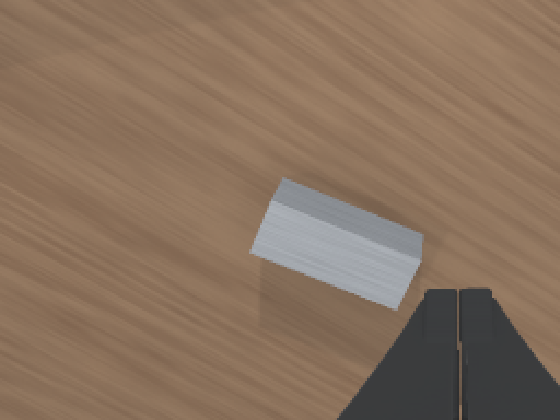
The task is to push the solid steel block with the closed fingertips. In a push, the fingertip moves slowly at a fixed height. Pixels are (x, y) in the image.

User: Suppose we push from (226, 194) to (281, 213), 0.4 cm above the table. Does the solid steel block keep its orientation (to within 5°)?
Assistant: Yes.
